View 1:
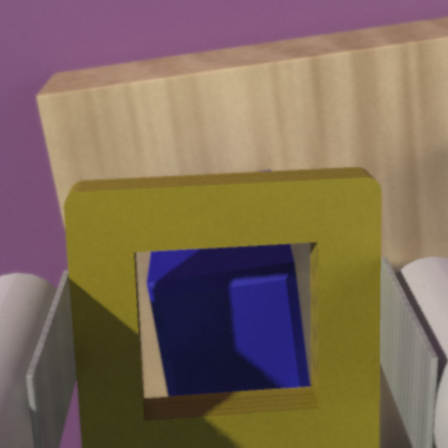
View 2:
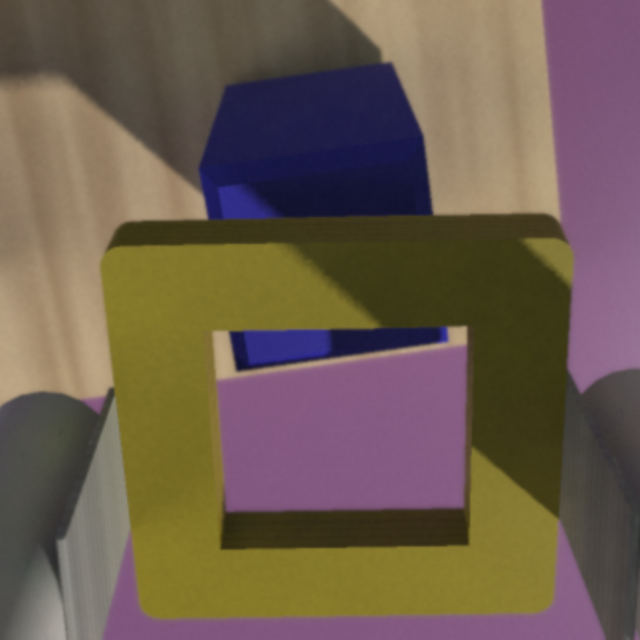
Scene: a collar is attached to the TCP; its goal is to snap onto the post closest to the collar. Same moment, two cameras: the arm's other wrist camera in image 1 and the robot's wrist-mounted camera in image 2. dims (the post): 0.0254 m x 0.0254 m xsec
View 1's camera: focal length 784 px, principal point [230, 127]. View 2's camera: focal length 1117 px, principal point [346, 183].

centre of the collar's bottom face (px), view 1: [226, 314]
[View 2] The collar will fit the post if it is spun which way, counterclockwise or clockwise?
counterclockwise
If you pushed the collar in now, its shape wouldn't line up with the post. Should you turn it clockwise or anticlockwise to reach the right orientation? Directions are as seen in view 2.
Turn it anticlockwise.
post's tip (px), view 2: [327, 263]
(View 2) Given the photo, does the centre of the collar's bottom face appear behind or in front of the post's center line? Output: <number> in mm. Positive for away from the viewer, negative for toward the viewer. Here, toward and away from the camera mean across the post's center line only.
12.3
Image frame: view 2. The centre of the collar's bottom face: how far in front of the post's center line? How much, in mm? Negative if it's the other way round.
-12.3
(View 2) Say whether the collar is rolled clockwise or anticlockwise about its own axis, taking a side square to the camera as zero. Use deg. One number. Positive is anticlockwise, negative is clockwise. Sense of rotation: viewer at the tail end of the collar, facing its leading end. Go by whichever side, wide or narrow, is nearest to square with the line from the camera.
2.0
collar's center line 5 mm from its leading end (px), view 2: [341, 435]
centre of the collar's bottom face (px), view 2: [342, 408]
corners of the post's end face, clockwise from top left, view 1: [159, 297], [285, 279], [299, 388], [179, 405]
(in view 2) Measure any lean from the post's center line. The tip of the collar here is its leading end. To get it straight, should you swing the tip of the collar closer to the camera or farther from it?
farther
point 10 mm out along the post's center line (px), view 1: [233, 378]
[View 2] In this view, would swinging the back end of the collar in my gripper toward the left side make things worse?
Yes
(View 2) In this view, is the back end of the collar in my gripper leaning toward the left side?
Yes
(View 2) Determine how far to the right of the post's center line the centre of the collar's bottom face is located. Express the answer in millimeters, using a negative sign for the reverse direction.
0.5
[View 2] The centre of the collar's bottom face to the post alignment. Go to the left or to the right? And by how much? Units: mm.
left, 0.5 mm
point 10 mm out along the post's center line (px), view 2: [329, 297]
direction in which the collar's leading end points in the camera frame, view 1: [-0.08, -0.20, 0.98]
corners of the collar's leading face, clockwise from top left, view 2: [110, 220], [563, 211], [543, 573], [150, 579]
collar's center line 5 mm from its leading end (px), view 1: [228, 328]
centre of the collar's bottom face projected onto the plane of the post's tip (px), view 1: [223, 279]
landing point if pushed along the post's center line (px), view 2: [338, 362]
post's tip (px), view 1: [231, 343]
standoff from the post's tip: 11.3 mm
